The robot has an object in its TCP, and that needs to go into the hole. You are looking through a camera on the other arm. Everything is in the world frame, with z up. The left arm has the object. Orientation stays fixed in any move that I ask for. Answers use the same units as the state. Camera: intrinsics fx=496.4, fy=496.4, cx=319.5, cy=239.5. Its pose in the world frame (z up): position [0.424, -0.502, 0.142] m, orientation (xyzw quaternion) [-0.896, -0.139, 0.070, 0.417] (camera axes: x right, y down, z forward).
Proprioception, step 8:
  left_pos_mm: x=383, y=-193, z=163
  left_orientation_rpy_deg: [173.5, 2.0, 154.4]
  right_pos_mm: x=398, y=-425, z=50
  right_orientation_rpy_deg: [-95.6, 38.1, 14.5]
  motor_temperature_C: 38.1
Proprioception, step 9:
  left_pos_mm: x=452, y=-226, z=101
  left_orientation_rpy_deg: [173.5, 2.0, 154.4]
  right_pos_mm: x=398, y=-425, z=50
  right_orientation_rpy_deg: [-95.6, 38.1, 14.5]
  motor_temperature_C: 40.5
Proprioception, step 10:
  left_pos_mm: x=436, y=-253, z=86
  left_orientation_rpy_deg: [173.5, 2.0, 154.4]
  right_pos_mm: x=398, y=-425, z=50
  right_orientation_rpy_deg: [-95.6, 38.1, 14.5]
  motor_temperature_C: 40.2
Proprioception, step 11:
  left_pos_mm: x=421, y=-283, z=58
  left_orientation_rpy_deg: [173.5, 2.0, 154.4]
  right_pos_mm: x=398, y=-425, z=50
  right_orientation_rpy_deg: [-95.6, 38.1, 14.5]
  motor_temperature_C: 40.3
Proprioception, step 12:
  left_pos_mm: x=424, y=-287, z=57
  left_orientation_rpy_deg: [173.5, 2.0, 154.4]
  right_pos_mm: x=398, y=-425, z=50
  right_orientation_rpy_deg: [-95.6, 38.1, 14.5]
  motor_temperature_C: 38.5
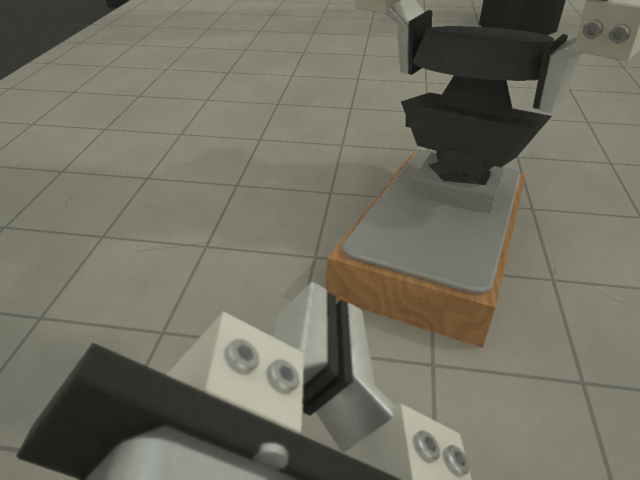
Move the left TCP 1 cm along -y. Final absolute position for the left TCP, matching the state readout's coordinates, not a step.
x=424, y=-297, z=57

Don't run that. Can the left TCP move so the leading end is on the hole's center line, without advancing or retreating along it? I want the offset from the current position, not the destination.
x=-1, y=-3, z=1

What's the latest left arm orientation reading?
[173.5, 2.0, 154.4]
